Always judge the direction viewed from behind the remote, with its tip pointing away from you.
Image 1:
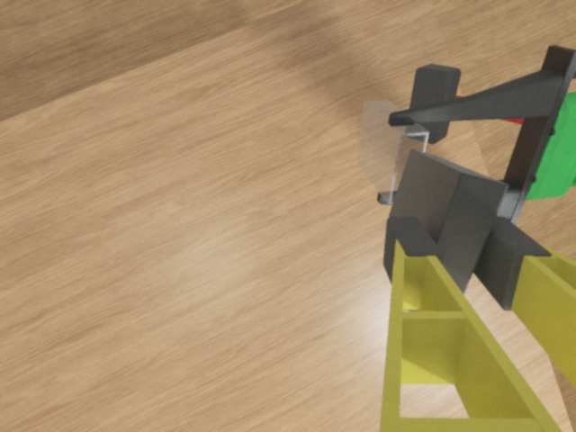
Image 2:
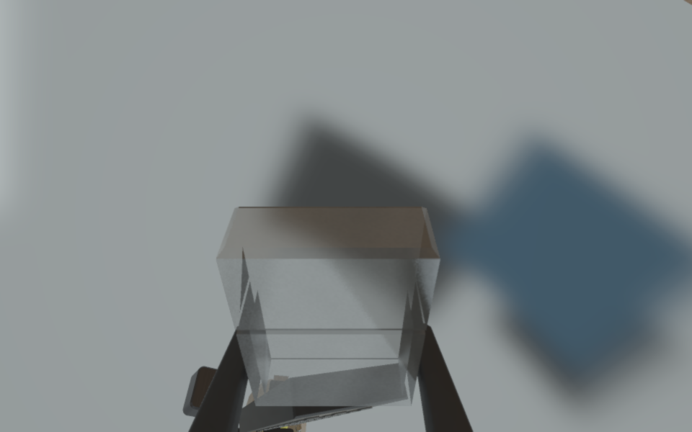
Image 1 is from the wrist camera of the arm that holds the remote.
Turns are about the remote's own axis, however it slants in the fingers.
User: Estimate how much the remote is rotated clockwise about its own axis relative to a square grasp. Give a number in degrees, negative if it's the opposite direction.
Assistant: 15
